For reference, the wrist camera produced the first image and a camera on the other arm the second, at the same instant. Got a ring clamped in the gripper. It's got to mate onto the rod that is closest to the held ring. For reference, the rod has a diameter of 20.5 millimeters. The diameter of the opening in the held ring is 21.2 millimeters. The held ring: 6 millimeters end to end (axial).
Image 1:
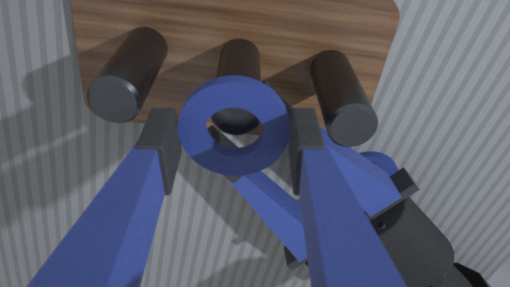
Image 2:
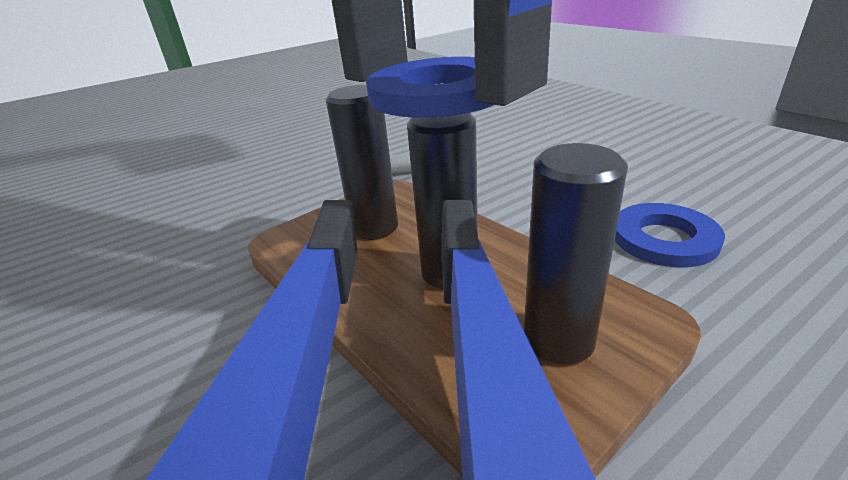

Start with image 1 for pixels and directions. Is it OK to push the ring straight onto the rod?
Yes. It's lined up and straight, so push it straight on.
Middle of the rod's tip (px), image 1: (235, 115)
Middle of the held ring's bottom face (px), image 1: (234, 124)
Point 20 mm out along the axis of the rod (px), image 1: (233, 145)
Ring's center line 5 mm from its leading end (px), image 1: (234, 132)
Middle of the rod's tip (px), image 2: (441, 117)
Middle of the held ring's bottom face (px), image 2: (439, 93)
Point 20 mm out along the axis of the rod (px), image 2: (436, 44)
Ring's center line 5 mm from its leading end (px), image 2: (438, 75)
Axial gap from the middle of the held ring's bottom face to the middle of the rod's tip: 6.8 mm
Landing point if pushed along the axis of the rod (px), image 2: (440, 117)
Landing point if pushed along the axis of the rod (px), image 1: (235, 115)
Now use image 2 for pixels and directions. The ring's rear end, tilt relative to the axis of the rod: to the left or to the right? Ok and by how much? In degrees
1° left
